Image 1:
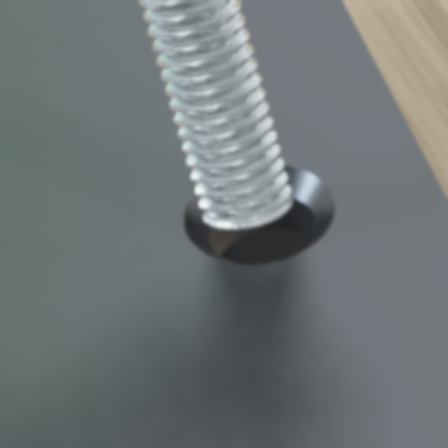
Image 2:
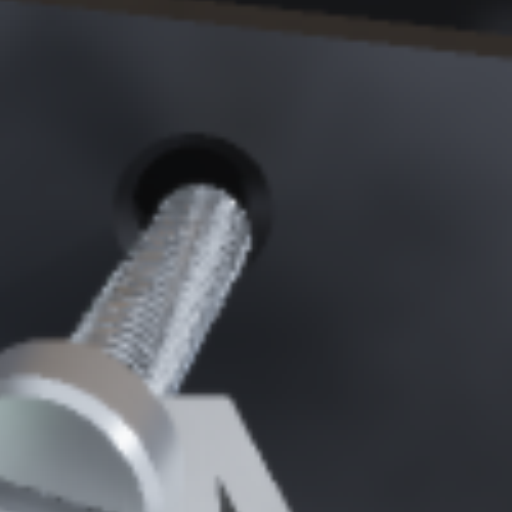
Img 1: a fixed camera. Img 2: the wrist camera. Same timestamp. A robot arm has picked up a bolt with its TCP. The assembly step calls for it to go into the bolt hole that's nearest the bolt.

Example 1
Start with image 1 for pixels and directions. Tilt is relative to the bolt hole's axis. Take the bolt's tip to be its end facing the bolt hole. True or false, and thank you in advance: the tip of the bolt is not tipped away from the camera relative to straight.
True
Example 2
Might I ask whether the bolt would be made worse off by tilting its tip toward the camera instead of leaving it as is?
Yes
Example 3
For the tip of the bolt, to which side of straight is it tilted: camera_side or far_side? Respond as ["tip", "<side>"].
["tip", "camera_side"]
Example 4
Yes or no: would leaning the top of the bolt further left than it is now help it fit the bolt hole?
no
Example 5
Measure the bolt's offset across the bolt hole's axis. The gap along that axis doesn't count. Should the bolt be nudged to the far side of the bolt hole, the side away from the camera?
Yes
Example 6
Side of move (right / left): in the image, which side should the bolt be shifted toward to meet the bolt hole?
Right
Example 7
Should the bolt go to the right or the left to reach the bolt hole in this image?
The right
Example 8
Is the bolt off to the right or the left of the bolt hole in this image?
The left
